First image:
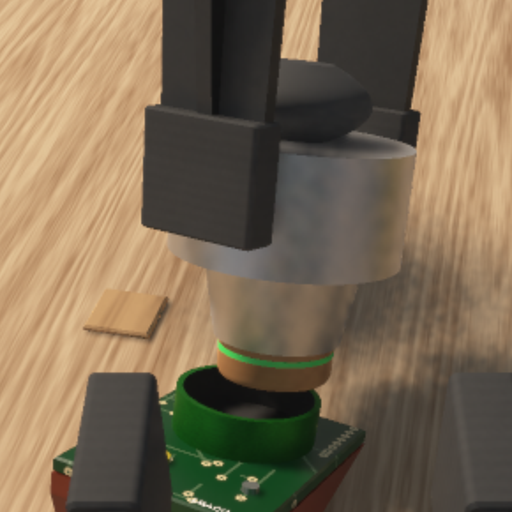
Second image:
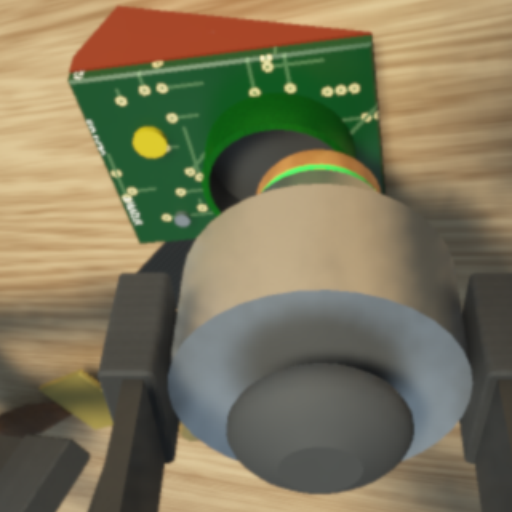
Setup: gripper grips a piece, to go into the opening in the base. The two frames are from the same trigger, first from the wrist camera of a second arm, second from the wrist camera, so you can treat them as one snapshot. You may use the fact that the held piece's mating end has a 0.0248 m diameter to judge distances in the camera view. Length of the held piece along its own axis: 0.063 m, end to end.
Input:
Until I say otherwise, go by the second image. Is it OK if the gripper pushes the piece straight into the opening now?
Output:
No. Tilt the piece's tail end 3.7° farther from the camera, pivoting on its tip. Move the piece 7.7 mm left. Then guide it straight in.
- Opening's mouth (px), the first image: (249, 391)
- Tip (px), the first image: (273, 372)
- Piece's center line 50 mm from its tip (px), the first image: (295, 131)
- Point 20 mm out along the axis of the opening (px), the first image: (262, 301)
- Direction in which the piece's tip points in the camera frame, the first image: [-0.10, 0.90, 0.43]
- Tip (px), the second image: (318, 199)
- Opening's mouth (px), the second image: (279, 187)
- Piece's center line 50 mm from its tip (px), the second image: (319, 401)
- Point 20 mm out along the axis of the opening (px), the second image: (277, 261)
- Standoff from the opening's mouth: 2.7 mm
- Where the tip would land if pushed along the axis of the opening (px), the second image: (318, 190)
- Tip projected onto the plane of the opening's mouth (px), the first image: (271, 384)

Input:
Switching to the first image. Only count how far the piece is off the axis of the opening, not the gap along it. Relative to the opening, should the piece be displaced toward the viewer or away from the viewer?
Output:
Toward the viewer

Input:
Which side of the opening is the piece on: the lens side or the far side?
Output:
the far side
